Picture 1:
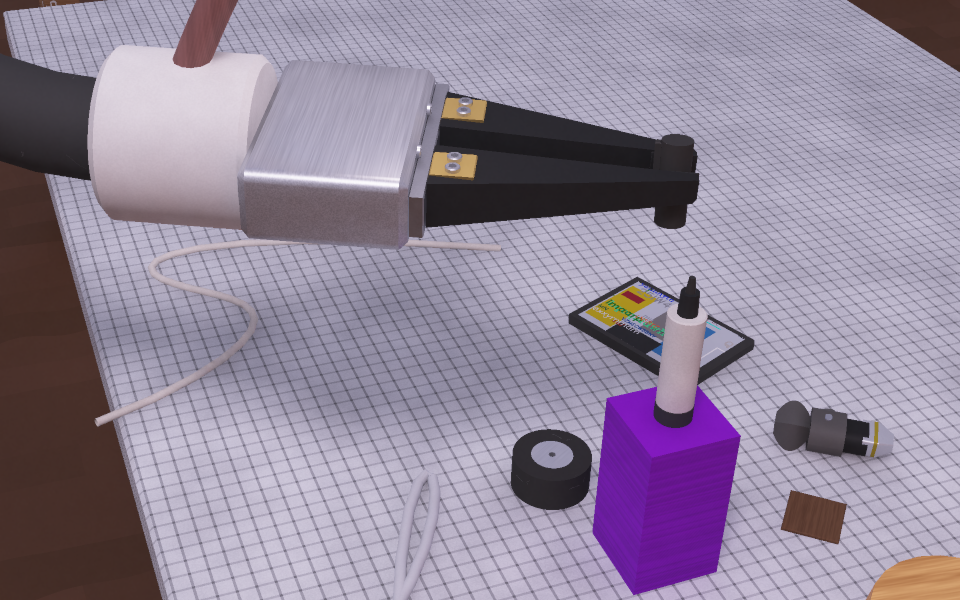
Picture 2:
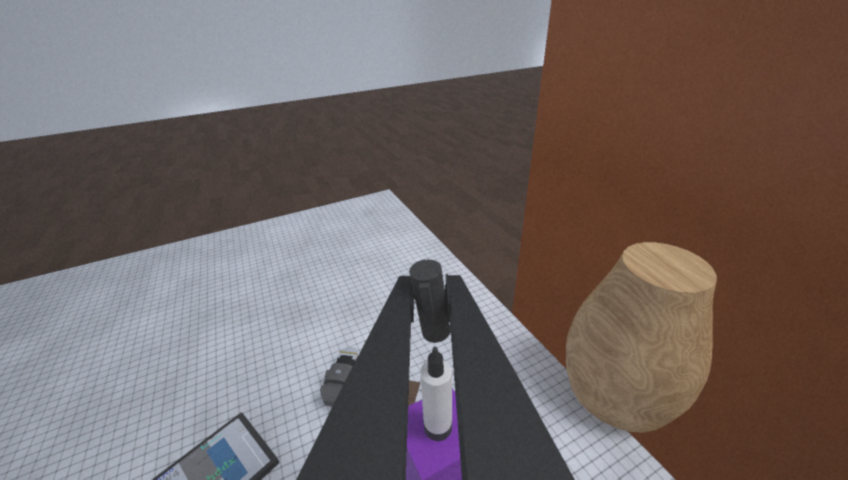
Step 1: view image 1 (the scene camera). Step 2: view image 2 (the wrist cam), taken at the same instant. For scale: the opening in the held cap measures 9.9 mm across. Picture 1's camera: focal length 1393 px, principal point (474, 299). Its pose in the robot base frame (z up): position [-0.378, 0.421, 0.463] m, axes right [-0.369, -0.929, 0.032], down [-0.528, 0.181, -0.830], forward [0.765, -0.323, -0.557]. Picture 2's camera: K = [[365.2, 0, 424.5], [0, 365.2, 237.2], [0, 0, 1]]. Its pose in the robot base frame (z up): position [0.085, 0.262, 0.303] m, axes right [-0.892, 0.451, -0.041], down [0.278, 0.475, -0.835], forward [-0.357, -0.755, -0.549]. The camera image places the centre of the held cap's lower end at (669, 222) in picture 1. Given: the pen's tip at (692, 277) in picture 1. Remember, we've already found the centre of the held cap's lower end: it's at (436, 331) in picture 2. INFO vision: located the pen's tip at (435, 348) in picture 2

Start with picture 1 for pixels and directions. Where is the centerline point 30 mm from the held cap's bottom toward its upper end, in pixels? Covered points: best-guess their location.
(676, 153)
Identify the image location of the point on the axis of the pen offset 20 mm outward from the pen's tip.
(698, 235)
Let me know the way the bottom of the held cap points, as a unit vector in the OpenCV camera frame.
[-0.02, 0.88, 0.48]
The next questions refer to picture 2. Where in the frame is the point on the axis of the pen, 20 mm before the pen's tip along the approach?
(434, 320)
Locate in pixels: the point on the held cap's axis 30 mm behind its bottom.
(427, 280)
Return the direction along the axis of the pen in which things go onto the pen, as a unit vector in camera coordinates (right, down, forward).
[0.04, 0.83, 0.55]
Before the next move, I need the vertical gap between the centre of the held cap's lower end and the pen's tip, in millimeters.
25.6 mm
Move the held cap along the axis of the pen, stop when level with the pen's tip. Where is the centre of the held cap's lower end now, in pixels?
(437, 368)
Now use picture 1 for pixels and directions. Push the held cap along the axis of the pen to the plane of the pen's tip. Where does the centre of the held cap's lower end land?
(662, 276)
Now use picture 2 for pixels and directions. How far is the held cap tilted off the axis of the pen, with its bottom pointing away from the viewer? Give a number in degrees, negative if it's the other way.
+1
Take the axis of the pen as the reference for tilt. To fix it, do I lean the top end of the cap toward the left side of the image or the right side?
Right side
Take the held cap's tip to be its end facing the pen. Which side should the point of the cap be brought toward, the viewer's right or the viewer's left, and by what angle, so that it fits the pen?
The viewer's left, 5°
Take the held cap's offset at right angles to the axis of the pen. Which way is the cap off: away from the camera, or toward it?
toward
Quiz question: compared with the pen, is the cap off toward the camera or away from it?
Toward it
